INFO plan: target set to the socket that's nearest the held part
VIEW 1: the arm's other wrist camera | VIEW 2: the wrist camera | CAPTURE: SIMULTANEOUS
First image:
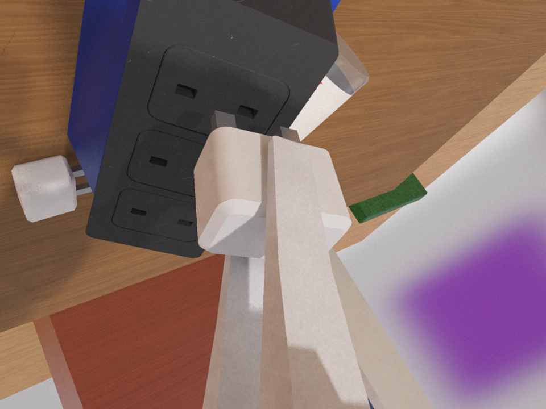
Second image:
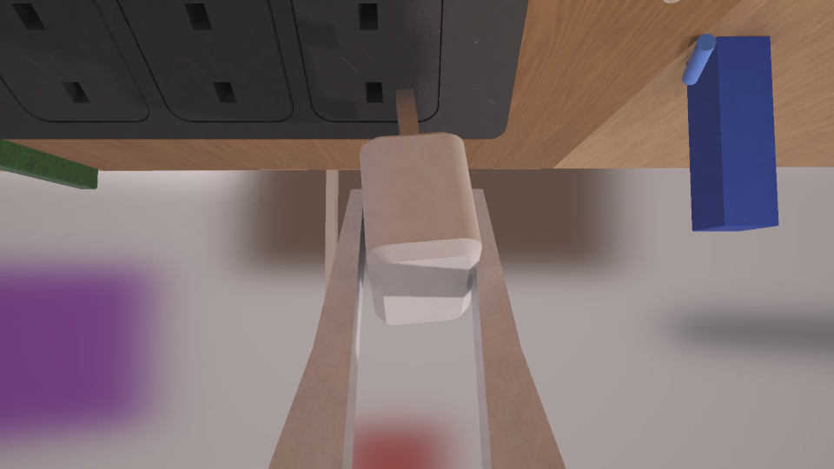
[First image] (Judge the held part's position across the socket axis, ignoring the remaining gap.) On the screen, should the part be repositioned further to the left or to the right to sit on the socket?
It should be repositioned further to the left.

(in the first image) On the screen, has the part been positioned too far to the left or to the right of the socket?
It has been positioned too far to the right.

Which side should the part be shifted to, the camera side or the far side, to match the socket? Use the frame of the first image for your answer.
The far side, 4.6 mm.

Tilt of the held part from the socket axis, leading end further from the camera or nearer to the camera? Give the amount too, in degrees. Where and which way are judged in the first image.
3 deg further

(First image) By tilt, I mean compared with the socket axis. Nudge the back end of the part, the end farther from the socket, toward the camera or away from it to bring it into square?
Away from it

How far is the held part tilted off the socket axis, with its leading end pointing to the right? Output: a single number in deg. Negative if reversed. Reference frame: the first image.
-8

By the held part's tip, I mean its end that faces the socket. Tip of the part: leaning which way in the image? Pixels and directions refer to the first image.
Left
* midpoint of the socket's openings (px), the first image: (217, 102)
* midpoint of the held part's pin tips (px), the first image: (255, 124)
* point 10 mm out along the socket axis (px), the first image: (215, 122)
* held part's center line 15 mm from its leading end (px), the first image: (261, 158)
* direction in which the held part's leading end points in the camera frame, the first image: [-0.15, -0.77, 0.62]
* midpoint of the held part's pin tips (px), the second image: (405, 128)
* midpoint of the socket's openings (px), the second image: (371, 57)
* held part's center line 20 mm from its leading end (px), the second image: (413, 195)
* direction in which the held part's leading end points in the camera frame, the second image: [-0.10, -0.87, 0.49]
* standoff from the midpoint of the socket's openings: 14.0 mm
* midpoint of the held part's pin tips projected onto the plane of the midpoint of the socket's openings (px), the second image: (405, 91)
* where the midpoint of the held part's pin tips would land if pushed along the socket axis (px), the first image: (255, 94)
